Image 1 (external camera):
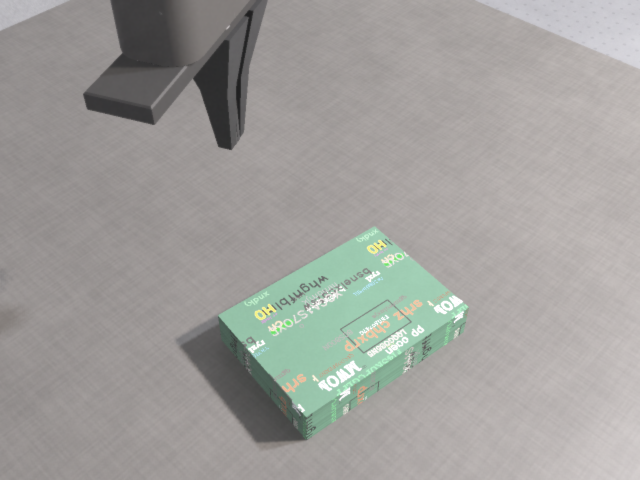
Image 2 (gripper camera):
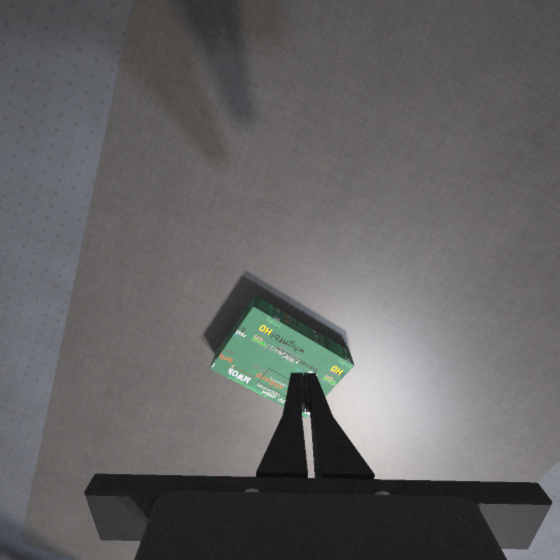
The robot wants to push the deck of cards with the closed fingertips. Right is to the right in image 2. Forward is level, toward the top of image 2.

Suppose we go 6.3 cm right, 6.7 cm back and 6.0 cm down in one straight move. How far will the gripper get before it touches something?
All the way
